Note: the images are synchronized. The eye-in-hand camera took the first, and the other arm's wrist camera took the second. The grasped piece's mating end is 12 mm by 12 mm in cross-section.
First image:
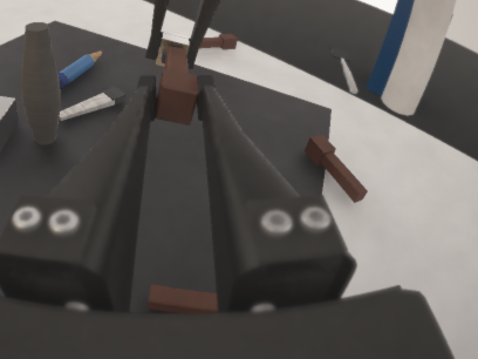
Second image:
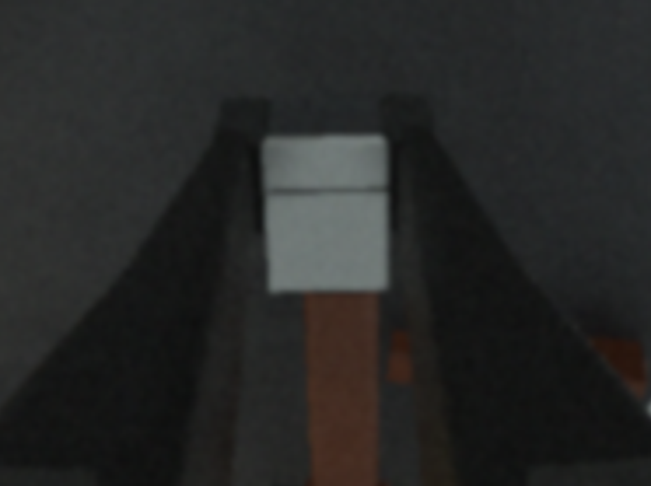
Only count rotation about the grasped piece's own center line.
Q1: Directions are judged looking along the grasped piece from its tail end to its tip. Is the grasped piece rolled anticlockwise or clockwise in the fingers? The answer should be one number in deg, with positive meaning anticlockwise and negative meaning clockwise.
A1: -14
